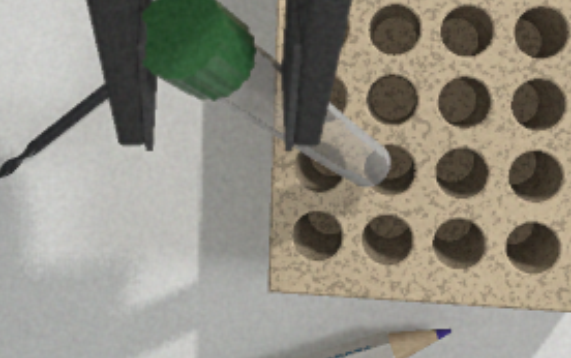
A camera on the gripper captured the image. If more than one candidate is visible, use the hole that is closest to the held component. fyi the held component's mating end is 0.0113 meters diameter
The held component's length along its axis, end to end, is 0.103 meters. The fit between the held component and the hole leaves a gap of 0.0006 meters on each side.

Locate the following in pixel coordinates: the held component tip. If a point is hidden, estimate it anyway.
[367, 164]
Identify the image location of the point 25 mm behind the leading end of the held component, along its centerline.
[337, 142]
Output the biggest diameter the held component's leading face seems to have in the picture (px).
43
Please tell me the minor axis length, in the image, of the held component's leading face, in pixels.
41
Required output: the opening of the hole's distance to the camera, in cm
24.6 cm
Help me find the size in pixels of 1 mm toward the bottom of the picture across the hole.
4.1
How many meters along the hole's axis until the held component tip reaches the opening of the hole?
Hard to tell from nearly end-on: about 0.0000 to 0.0180 m. A side view would help.
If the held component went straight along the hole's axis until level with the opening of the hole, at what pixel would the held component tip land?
[369, 161]
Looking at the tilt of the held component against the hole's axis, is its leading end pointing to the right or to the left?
right
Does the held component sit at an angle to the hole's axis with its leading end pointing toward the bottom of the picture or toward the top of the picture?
down
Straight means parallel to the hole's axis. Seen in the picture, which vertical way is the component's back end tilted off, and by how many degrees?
Up, 15°
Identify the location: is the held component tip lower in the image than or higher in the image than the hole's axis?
higher
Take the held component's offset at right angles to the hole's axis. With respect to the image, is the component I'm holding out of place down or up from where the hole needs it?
up
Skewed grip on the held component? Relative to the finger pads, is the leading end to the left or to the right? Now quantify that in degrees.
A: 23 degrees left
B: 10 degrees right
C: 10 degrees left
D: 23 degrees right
D
